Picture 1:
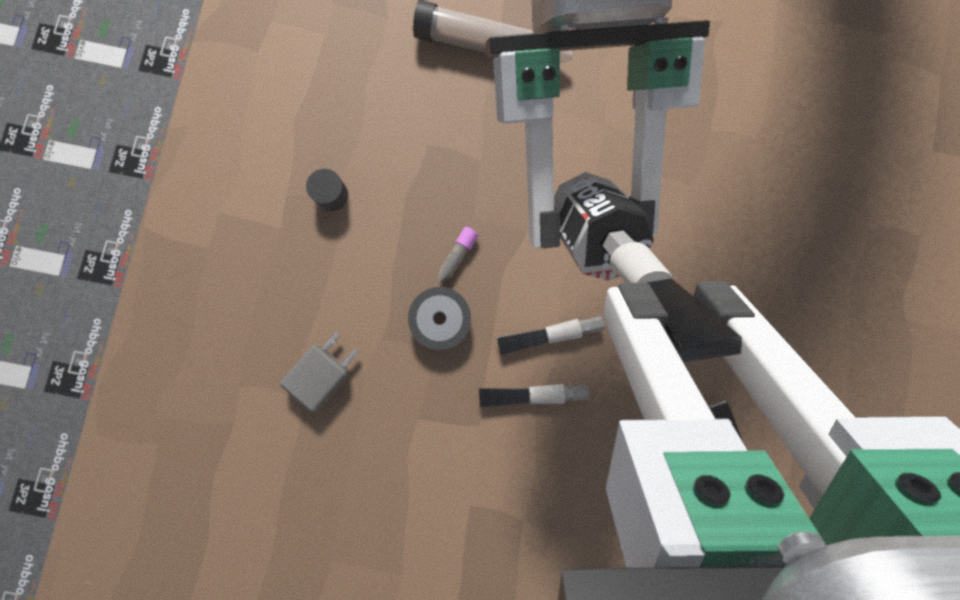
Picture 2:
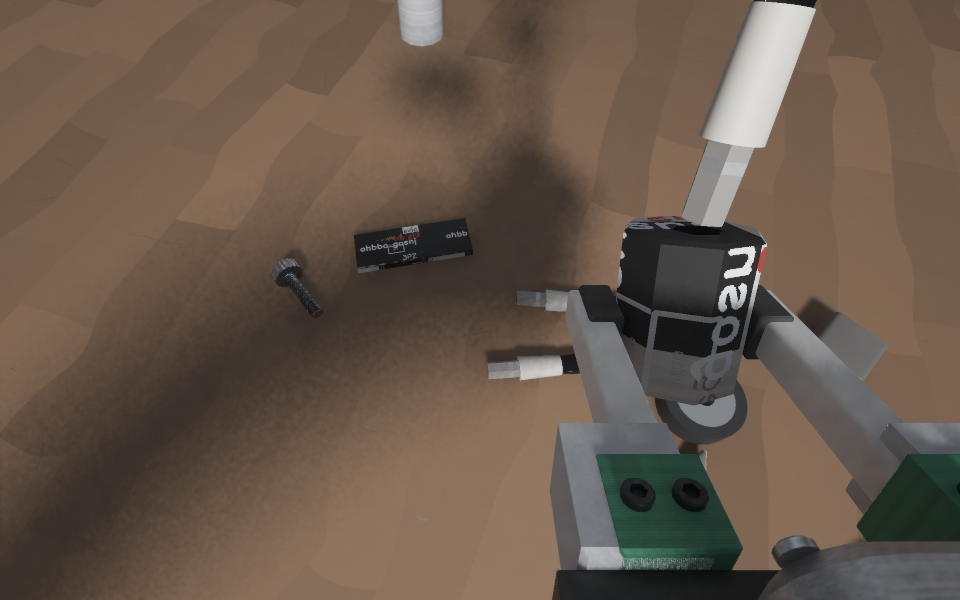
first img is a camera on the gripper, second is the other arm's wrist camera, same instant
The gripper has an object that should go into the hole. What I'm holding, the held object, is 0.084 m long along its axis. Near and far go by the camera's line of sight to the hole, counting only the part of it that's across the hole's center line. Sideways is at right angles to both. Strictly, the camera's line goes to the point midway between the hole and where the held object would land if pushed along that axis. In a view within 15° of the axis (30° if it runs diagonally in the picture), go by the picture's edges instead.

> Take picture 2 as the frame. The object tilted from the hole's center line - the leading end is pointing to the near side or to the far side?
far side
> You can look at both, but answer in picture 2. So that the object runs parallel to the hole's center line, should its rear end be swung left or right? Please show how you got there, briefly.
Leading end at (701, 219)
30 mm back along its center line: (751, 87)
If it were straight, that would be at (724, 86)
The difference has a component of 27.2 px right
At about 5.13 px/mm, that's 27.2 / 5.13 = 5.3 mm
Its rear end leans asin(5.3 / 30) = 10° that way, so its leading end points left
Answer: left
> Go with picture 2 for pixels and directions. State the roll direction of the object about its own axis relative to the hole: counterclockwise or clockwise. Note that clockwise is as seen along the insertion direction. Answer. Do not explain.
counterclockwise
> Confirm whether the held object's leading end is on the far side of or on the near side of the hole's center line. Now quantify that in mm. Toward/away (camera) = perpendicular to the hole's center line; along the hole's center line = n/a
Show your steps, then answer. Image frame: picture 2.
Picture 2: leading end at (701, 219), hole at (697, 229)
Picture 1: leading end at (616, 243), hole at (614, 241)
Let g be the gap along the axis, d the offset away from picture 2's camera, and s the offset to the right in picture 2
s ≈ 0.5 mm
In picture 2 it looks 2.6 mm out along the axis: 0.98 g + 0.2 d = 2.6
In picture 1 it looks 0.3 mm across the axis (right is positive): -0.9 d - 0.44 s = 0.3
Solving: g = 2.8 mm, d = -0.6 mm
Answer: 0.6 mm to the near side
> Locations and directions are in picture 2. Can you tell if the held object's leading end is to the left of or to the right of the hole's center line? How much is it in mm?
0.5 mm right
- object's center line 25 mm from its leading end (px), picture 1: (635, 264)
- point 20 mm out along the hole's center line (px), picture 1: (634, 265)
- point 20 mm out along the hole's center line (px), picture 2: (711, 145)
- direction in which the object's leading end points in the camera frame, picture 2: [-0.12, 0.85, 0.51]
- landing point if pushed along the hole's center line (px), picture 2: (699, 230)
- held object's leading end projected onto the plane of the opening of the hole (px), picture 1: (613, 239)
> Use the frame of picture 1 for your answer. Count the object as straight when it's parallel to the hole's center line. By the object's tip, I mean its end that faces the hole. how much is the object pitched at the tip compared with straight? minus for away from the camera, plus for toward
-12°
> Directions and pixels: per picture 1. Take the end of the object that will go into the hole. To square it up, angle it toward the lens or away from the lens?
Toward the lens
